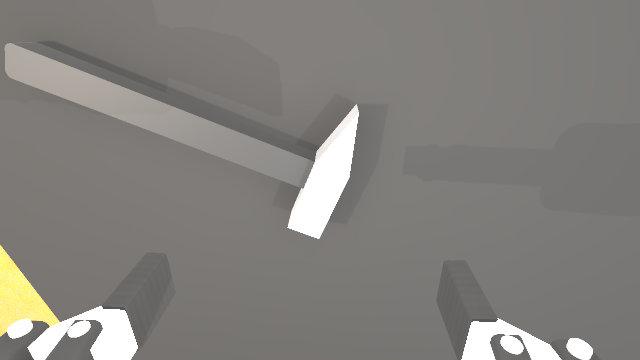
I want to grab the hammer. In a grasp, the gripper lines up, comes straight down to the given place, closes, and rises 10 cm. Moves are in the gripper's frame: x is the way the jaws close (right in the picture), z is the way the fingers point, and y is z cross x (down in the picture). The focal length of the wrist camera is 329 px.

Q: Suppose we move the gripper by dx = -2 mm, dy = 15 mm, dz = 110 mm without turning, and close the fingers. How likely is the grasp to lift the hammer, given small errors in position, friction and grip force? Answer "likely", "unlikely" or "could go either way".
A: could go either way
